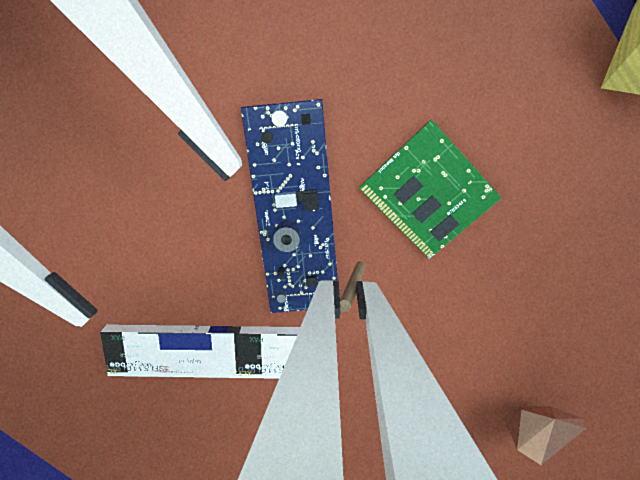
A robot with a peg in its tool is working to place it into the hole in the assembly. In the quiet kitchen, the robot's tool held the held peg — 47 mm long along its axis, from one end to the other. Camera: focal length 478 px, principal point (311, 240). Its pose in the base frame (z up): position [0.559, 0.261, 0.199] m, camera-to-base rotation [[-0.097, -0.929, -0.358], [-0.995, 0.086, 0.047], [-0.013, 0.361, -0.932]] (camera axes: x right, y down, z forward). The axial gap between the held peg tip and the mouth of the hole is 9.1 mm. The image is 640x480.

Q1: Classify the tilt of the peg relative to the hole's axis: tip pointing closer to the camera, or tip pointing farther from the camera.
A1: farther
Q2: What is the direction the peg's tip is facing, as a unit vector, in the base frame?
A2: [-0.10, -0.20, -0.97]
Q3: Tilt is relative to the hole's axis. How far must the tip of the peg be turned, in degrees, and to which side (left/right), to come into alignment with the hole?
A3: 12 degrees, left
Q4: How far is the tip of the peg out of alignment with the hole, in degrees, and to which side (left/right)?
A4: 12 degrees, right
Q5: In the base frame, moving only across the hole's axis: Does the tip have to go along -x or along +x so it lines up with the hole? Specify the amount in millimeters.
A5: 13.3 mm +x
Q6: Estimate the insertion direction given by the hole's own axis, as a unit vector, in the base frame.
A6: [0.00, 0.00, -1.00]
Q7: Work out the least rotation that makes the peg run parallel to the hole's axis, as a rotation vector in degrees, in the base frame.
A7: [12, -6, 0]
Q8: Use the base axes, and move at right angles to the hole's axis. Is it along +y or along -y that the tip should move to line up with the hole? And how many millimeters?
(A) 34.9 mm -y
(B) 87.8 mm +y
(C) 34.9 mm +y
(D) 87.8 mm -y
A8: C
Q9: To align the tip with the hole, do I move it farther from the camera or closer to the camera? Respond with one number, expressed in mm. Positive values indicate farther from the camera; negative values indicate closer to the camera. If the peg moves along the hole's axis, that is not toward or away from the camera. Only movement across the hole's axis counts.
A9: -10.9
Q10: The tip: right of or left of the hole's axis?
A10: right
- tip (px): (360, 266)
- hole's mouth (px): (286, 239)
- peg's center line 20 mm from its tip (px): (354, 281)
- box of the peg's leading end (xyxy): [355, 261, 365, 271]
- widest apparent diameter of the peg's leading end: 11 px
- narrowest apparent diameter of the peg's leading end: 10 px
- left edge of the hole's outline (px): (280, 240)
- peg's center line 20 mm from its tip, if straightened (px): (364, 284)
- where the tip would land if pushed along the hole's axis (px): (358, 258)
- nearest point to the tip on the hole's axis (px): (285, 246)
